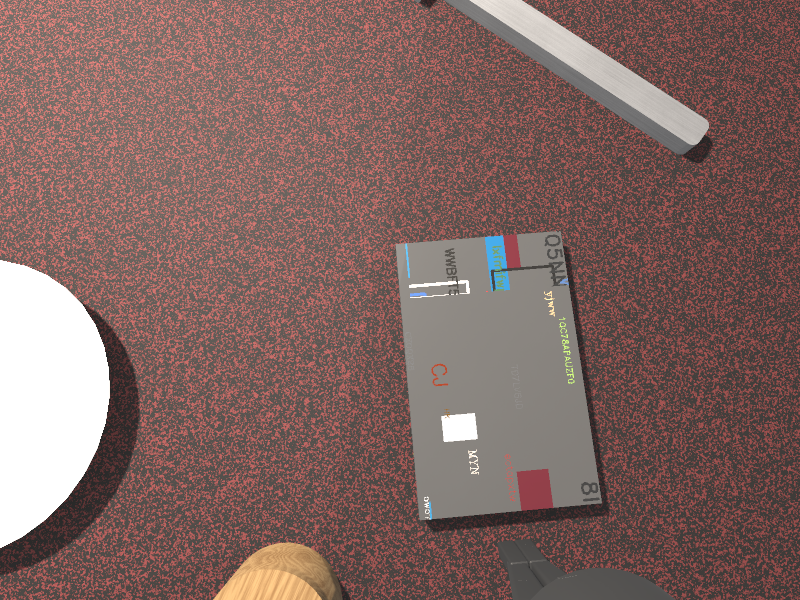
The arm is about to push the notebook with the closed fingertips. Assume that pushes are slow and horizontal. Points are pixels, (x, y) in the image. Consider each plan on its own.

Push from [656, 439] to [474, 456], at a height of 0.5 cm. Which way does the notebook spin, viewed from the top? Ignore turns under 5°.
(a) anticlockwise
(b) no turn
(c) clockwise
c

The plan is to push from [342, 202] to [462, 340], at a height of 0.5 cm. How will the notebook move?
It slides, and turns clockwise by about 15° (seen from above).

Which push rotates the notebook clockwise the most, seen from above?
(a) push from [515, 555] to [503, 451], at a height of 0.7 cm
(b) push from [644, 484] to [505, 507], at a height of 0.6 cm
(b)

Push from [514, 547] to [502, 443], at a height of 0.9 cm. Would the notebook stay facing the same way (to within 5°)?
Yes

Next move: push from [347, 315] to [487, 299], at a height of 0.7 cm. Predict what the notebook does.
It slides, and turns clockwise by about 30° (seen from above).

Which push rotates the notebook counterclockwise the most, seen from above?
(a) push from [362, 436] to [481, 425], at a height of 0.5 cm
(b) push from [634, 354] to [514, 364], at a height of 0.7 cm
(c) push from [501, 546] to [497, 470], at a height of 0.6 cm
(a)
